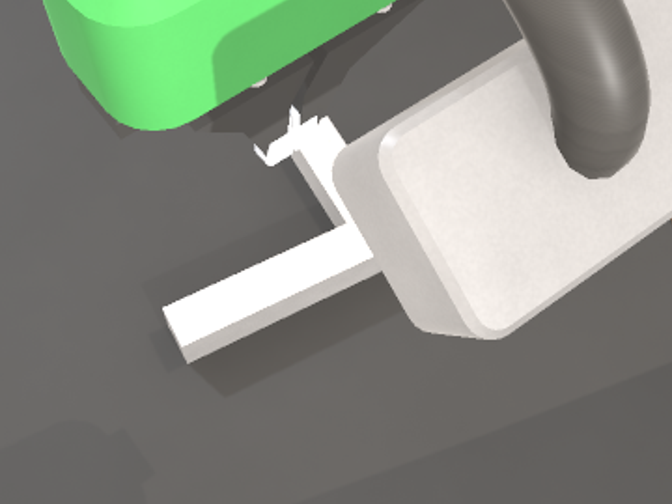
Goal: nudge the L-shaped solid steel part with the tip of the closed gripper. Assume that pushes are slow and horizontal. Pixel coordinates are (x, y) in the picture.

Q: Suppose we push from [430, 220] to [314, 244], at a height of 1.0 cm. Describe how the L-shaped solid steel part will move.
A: It slides along with almost no turn.
